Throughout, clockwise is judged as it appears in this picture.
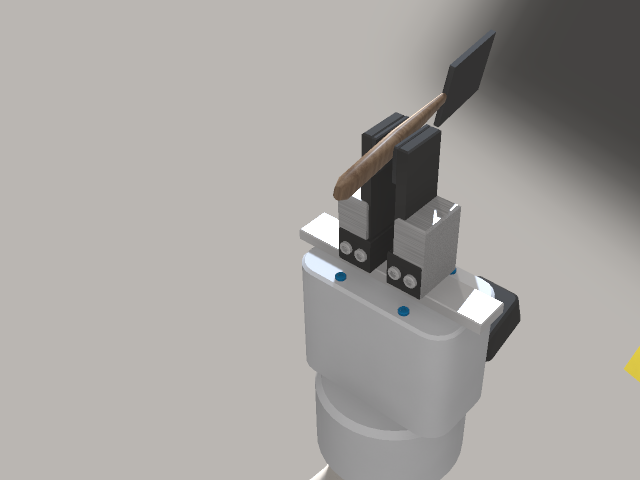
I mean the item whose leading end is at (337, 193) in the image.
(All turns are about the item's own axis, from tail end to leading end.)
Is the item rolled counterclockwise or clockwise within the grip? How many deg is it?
10.4° clockwise
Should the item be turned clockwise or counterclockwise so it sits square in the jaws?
counterclockwise
